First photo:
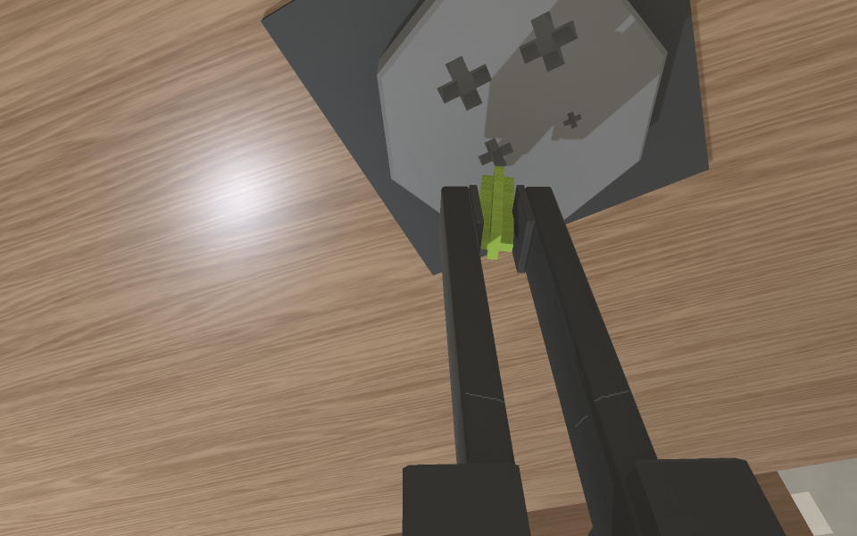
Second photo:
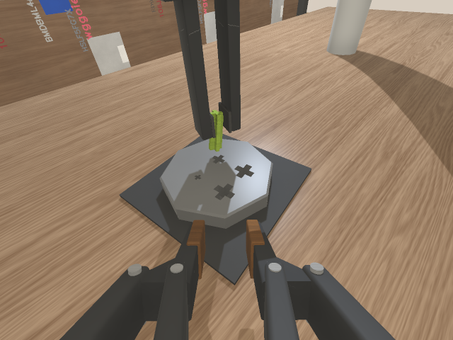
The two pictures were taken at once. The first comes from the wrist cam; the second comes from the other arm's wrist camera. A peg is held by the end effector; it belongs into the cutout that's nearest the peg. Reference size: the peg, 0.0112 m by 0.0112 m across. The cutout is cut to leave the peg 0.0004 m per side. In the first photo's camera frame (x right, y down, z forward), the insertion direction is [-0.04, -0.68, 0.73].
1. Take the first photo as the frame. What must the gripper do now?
Swing the peg's rear end 10.0° to the right, pivoting on its tip. Roll it 27.8° anticlockwise, as seen from its rear end. Shift the peg 1.6 mm to the right and 4.8 mm nearer to the camera. Then slide it straight in.

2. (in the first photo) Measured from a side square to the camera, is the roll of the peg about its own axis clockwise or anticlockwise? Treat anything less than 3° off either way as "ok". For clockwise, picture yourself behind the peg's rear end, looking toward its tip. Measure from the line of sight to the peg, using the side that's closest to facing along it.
Clockwise
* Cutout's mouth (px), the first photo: (495, 154)
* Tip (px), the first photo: (497, 179)
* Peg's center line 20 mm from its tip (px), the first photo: (495, 217)
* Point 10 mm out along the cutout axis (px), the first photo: (499, 168)
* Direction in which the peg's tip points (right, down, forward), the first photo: [0.12, -0.73, 0.67]
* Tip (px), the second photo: (215, 148)
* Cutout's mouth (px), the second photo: (218, 159)
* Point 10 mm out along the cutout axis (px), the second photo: (217, 150)
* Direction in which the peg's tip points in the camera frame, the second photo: [-0.05, 0.82, 0.56]
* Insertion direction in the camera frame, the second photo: [0.05, 0.74, 0.67]
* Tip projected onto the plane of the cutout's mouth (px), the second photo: (216, 155)
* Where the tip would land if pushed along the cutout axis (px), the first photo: (494, 166)
